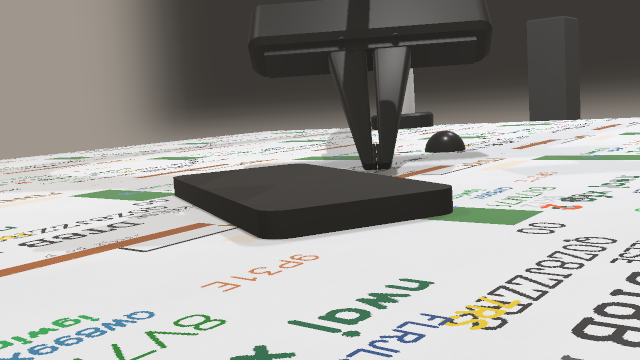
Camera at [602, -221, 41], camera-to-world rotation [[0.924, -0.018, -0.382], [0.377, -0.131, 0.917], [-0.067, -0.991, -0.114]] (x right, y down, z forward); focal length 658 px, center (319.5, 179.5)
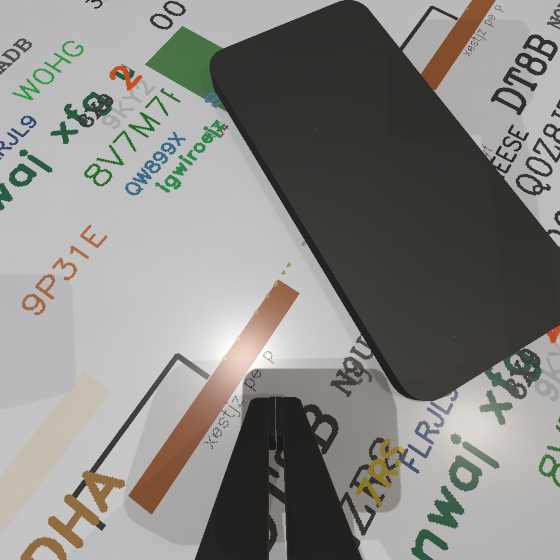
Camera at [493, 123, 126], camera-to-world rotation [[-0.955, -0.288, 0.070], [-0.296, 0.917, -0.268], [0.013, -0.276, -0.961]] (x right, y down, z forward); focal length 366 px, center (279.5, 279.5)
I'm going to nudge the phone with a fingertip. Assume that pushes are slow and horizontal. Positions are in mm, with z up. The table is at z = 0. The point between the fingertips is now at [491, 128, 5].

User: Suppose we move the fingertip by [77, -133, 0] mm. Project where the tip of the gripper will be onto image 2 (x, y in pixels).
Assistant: [197, 34]

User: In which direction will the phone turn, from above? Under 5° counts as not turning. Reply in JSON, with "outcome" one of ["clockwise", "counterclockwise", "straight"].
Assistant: {"outcome": "straight"}
